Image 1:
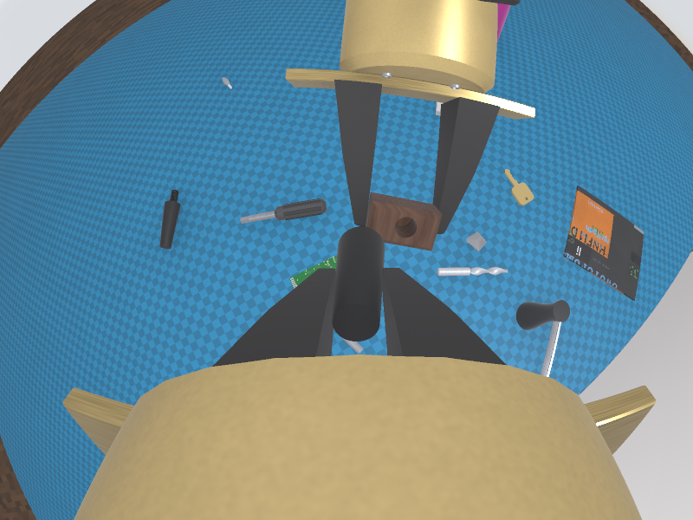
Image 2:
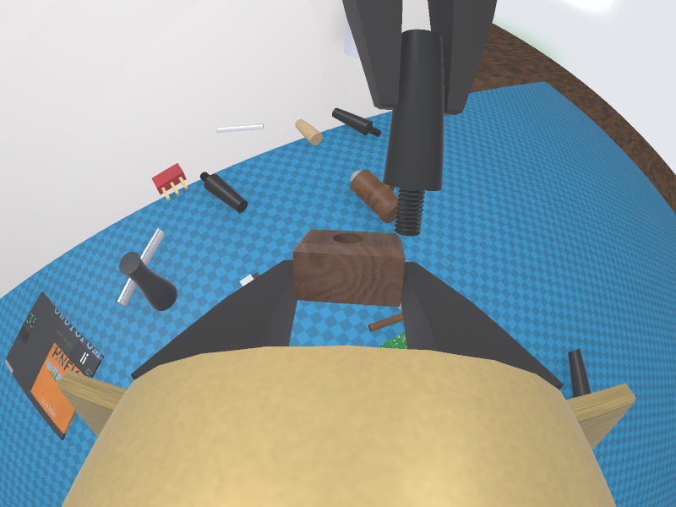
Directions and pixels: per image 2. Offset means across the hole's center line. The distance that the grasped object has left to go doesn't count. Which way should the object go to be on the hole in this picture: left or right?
left

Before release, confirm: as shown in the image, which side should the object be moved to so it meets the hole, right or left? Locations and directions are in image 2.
Left

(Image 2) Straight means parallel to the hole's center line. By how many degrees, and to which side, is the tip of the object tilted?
2.2° to the left

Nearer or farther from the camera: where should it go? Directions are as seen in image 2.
nearer

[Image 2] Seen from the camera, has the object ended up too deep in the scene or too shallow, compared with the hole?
Too deep
